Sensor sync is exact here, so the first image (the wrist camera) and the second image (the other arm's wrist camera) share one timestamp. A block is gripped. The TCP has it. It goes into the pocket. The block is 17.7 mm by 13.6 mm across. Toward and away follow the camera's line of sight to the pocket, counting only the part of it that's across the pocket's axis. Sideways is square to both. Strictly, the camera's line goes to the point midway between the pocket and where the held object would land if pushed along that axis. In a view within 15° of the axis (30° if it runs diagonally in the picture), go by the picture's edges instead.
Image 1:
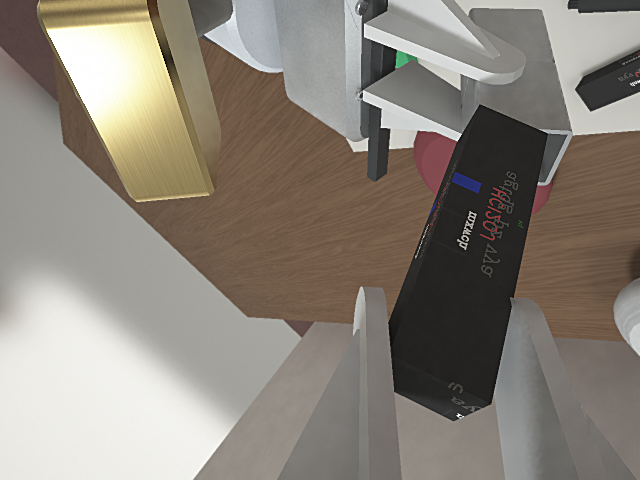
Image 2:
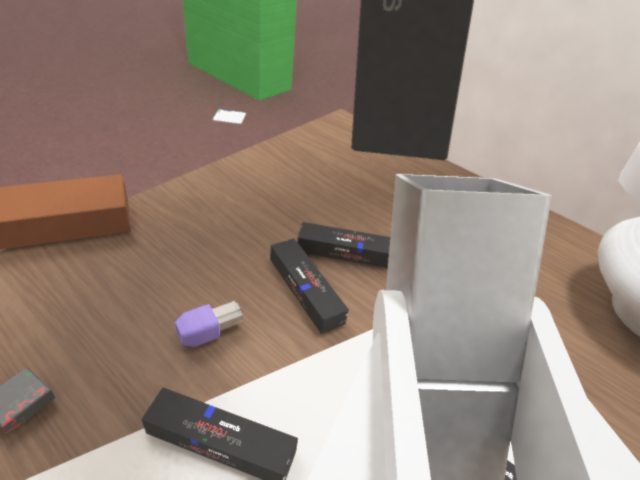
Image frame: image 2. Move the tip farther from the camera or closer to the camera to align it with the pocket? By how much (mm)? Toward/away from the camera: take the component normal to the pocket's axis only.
10.5 mm farther

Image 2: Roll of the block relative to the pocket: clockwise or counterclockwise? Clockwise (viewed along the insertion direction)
Clockwise

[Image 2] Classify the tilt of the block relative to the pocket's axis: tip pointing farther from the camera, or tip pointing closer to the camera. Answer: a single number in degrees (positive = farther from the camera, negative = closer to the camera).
14.0

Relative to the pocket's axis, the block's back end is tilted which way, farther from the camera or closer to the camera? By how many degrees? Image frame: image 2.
14.0° closer

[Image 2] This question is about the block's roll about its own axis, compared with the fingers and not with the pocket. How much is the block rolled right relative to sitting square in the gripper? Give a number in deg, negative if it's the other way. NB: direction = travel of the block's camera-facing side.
-6.1

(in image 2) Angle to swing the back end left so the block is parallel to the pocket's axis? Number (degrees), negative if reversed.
2.8

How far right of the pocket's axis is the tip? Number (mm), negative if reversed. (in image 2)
-10.5

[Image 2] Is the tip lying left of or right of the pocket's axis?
Left
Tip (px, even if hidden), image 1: (500, 137)
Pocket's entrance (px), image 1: (514, 157)
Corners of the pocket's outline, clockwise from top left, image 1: (481, 129), (567, 134), (545, 182), (467, 177)
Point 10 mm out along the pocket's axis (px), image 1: (517, 182)
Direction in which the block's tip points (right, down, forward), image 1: [0.40, -0.74, 0.54]
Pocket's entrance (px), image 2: (463, 183)
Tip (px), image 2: (403, 140)
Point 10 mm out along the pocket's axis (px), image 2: (470, 126)
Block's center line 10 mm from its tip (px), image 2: (411, 73)
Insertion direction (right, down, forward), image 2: [-0.04, 0.97, 0.24]
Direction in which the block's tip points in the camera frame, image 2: [-0.03, 0.88, 0.47]
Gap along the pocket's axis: 7.2 mm
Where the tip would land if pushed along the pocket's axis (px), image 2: (399, 185)
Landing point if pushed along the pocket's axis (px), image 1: (498, 119)

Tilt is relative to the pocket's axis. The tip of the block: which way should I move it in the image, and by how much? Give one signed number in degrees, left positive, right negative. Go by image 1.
13.2°

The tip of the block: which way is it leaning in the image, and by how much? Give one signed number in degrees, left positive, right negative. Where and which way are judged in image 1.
-13.2°

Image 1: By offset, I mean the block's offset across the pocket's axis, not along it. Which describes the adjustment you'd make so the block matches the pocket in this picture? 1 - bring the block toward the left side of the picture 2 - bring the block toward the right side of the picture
2

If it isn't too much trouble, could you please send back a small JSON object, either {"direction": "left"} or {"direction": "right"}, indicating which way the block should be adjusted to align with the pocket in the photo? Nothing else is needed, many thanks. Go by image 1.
{"direction": "right"}
